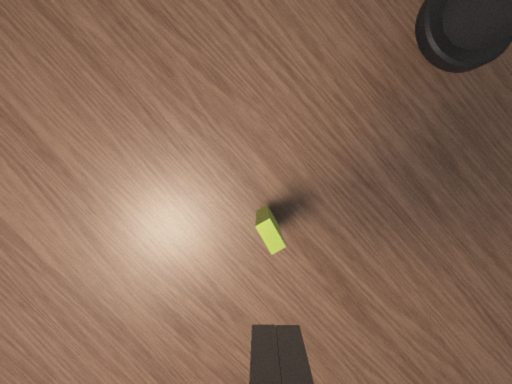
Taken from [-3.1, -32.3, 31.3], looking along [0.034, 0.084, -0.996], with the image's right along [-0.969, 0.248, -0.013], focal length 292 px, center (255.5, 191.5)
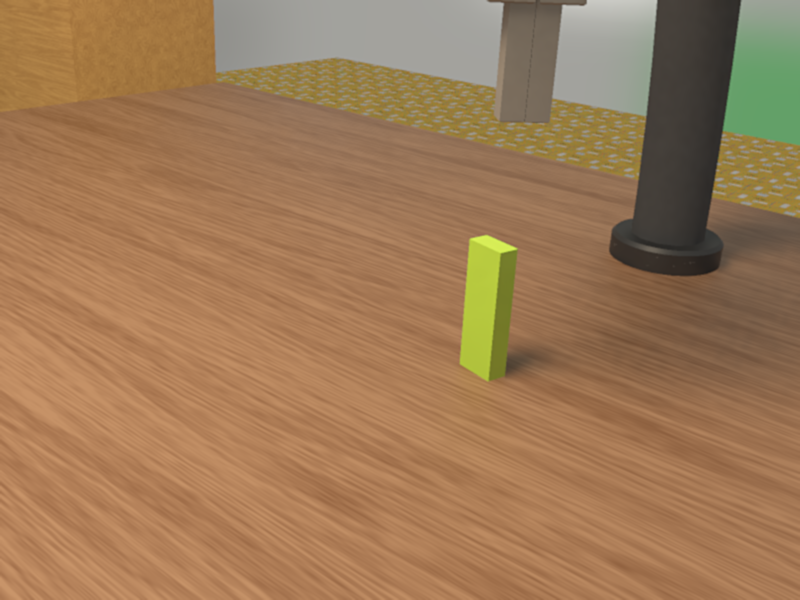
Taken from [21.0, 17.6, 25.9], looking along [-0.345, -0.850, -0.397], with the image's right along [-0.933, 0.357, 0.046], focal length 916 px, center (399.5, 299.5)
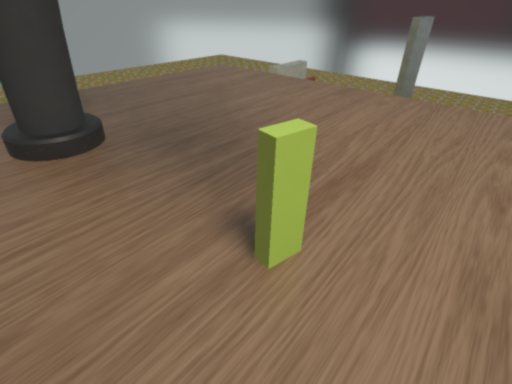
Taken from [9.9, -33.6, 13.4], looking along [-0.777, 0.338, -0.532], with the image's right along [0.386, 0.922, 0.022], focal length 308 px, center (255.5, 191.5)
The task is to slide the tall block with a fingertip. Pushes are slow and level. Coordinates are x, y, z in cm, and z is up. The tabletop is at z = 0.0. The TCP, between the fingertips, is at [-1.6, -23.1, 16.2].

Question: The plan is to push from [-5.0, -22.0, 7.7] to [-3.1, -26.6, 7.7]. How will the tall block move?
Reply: It starts to tip over.
